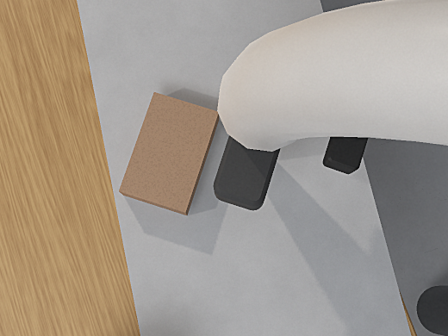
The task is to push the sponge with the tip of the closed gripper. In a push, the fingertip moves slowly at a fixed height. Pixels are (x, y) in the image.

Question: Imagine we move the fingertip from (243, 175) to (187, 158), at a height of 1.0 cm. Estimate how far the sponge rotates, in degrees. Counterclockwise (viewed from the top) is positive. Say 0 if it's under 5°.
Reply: 0
